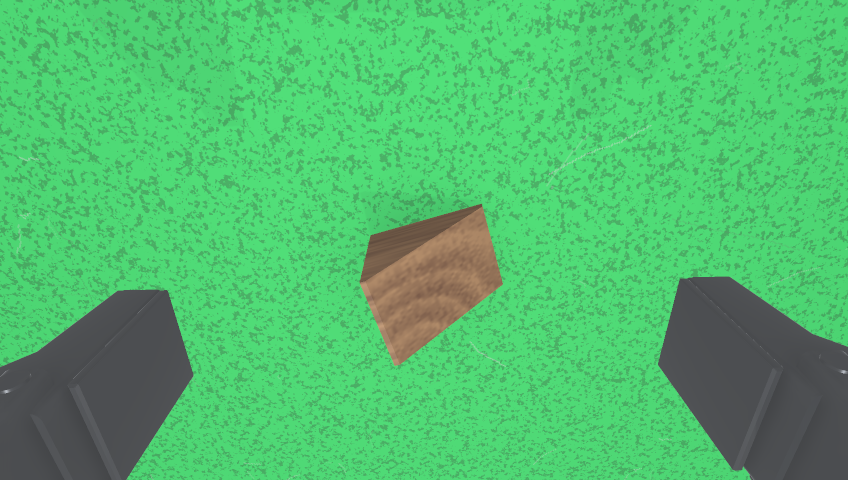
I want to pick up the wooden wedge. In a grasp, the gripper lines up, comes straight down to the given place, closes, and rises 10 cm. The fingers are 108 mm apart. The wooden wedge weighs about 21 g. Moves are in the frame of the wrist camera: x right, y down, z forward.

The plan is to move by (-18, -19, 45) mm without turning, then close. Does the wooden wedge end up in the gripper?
No.
